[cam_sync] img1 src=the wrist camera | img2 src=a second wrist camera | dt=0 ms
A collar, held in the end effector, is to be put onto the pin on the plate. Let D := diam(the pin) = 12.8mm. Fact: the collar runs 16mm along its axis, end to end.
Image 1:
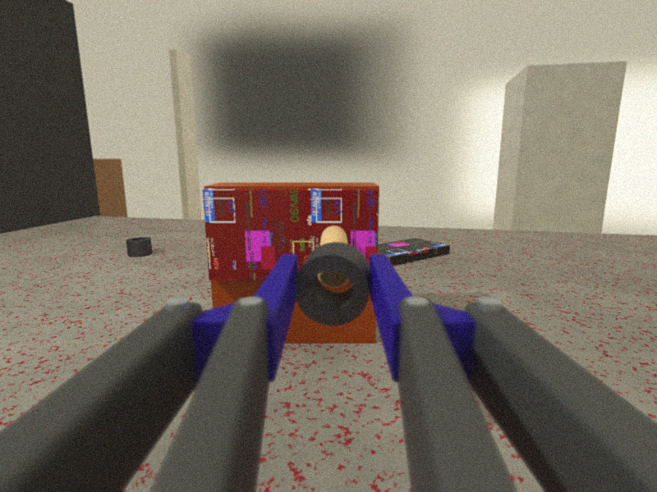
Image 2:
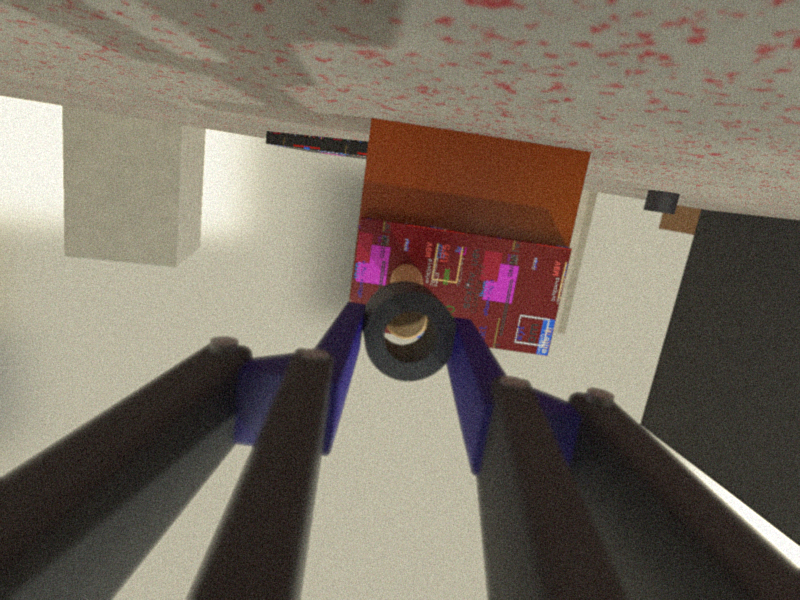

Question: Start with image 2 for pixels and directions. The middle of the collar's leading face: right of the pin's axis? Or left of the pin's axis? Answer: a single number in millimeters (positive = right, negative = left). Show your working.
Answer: Leading end at [403, 321], pin at [406, 319]
Gap along the axis ≈ 3.1 mm
Pushed straight on, it lands at [403, 318]
Its miss has a component of 3.1 px left
Scale that way ≈ 3.43 px/mm
Offset = 3.1 / 3.43 = 0.9 mm
Answer: -0.9
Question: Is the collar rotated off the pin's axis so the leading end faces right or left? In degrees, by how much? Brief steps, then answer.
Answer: Leading end at [403, 321]
10 mm back along its center line: [407, 330]
If it were straight, that would be at [403, 331]
The difference has a component of 4.6 px right
At about 3.76 px/mm, that's 4.6 / 3.76 = 1.2 mm
Its back end leans asin(1.2 / 10) = 7° that way, so its leading end points left
Answer: Left, 7°
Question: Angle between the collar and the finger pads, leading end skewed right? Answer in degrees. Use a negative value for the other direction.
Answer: -7
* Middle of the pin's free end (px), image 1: [334, 271]
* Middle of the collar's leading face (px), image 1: [336, 274]
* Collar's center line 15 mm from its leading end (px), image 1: [331, 289]
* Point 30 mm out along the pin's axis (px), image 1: [334, 300]
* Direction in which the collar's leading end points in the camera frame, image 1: [0.12, -0.26, 0.96]
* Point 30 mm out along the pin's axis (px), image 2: [406, 354]
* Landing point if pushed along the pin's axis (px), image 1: [336, 271]
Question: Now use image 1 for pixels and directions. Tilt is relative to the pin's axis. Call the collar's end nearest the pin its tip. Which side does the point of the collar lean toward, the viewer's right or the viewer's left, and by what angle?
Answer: The viewer's right, 7°
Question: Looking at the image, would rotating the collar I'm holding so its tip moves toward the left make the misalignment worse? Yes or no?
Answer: No
